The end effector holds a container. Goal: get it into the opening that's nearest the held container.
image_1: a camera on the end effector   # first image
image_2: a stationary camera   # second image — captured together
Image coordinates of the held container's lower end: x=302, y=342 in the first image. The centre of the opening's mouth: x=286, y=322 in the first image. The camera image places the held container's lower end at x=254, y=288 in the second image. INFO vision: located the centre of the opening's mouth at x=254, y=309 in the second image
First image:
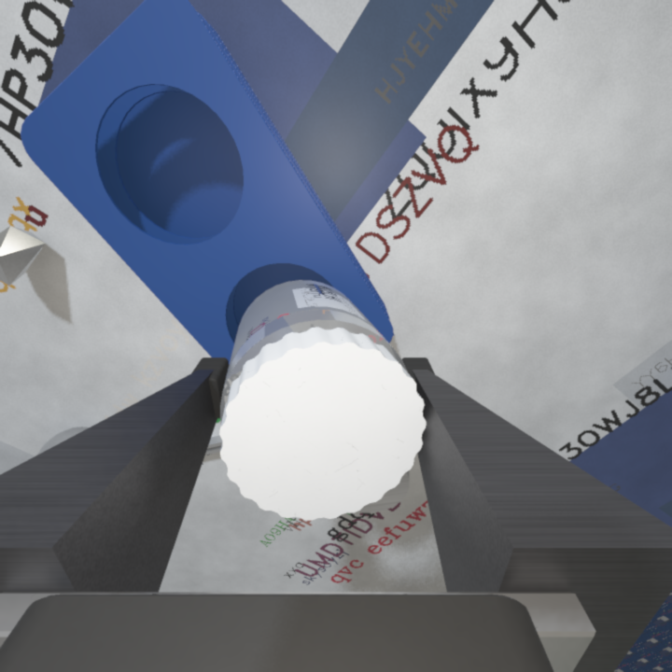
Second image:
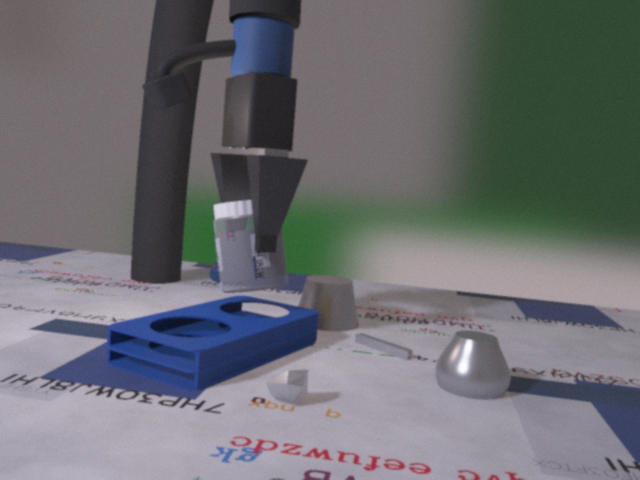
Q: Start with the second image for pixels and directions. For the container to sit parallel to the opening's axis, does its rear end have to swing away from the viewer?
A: No
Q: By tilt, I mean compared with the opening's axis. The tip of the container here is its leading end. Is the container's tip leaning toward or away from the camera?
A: It's leaning toward the camera.
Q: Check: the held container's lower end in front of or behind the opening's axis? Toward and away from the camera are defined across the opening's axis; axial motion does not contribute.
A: Behind
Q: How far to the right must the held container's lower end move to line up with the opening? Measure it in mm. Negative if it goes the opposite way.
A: 1.0
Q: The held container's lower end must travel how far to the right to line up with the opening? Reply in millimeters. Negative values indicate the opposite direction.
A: 1.0
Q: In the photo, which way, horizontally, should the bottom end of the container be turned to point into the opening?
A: Left
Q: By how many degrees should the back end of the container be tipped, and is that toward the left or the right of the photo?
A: 10°, toward the right.
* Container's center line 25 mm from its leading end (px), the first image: x=307, y=363
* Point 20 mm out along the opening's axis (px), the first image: x=280, y=340
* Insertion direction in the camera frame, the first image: [0.00, -0.44, 0.90]
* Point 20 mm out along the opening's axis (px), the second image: x=256, y=286
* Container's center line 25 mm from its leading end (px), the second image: x=251, y=260
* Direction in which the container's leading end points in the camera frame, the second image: [0.10, 0.99, 0.01]
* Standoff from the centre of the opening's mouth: 16.3 mm
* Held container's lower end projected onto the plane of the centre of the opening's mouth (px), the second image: x=253, y=306
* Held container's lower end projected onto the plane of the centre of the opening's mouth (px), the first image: x=305, y=327
